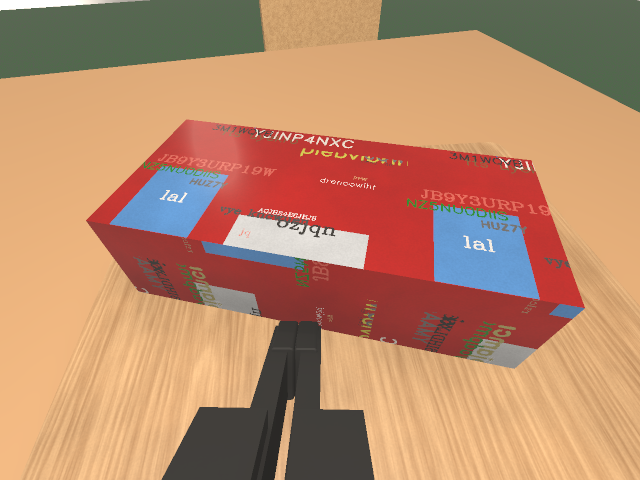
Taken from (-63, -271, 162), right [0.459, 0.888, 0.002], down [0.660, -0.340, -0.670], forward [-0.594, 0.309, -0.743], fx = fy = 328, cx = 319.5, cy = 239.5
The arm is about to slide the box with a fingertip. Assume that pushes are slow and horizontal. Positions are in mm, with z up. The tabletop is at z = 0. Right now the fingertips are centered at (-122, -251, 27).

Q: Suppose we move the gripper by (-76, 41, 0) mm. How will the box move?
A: It slides, and turns clockwise by about 15° (seen from above).

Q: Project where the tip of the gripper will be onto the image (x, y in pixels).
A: (306, 208)

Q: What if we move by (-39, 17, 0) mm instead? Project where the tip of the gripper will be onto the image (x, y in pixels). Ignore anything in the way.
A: (296, 265)

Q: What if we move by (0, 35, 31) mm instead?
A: (375, 270)

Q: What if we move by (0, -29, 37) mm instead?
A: (211, 332)

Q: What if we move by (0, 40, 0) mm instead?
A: (375, 306)
